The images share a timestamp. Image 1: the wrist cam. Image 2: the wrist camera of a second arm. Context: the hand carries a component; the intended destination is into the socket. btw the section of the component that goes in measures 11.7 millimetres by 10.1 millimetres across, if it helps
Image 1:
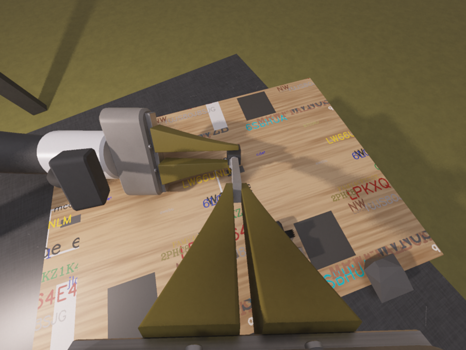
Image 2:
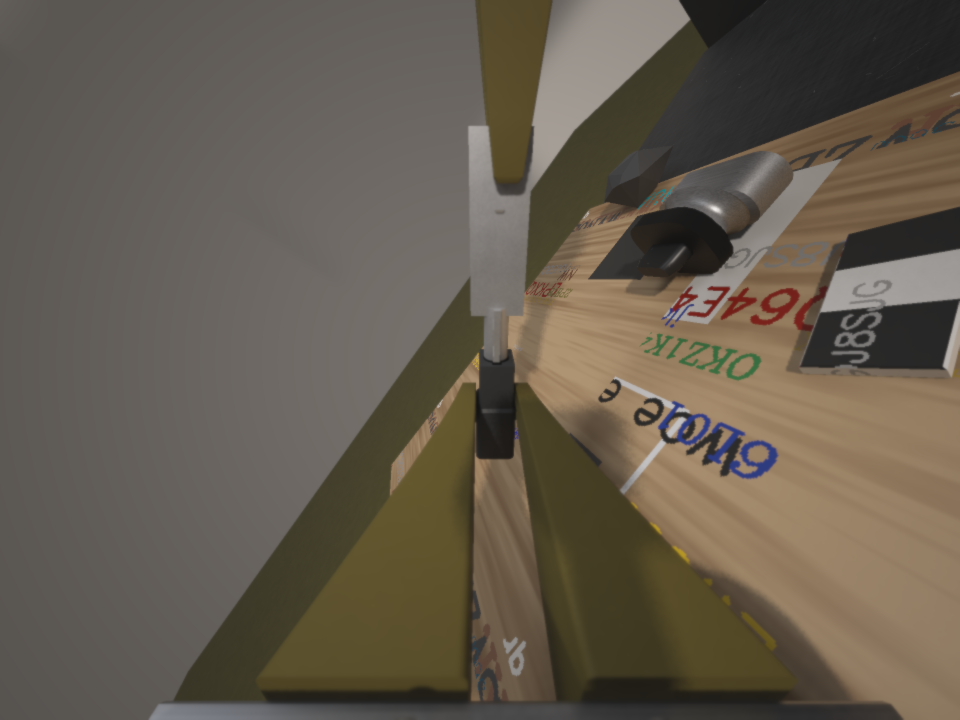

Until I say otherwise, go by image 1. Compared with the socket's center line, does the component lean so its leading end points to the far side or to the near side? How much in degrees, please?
0 deg
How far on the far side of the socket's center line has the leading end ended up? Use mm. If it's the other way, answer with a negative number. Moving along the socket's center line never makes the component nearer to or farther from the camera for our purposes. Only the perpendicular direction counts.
-0.3
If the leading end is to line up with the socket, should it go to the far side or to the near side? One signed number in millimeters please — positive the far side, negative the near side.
+0.3
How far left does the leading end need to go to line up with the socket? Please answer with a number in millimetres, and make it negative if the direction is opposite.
0.0
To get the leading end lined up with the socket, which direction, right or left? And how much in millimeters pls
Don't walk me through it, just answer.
0.0 mm
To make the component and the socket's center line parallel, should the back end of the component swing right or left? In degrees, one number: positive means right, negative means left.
0
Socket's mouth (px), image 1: x=234, y=160
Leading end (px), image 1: x=234, y=160
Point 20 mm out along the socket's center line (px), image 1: x=234, y=166
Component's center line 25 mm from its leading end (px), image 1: x=234, y=167
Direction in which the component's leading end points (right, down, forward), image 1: [-0.02, -0.44, 0.90]
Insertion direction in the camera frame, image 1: [-0.02, -0.44, 0.90]
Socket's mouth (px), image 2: x=496, y=357
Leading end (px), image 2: x=495, y=356
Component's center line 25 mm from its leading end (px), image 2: x=496, y=298
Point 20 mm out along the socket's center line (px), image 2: x=497, y=312
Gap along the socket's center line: 0.4 mm
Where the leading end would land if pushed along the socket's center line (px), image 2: x=495, y=357
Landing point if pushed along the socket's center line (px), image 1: x=234, y=159
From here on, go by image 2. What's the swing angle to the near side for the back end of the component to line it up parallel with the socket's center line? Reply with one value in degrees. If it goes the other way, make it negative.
0
